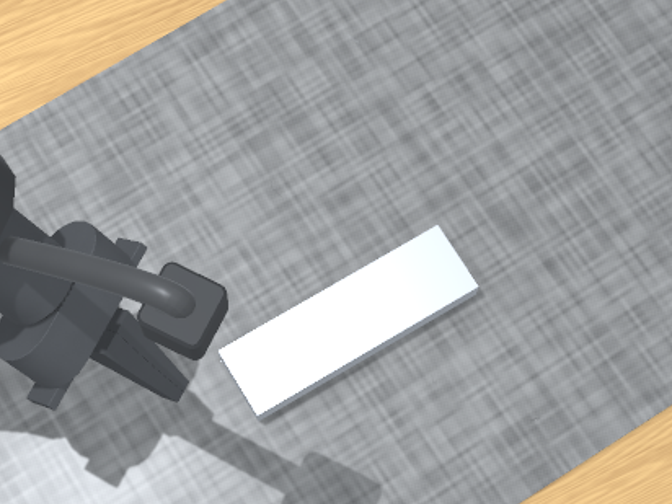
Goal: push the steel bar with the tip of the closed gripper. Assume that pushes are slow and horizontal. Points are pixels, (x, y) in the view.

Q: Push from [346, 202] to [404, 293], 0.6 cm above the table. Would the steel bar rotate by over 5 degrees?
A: Yes.
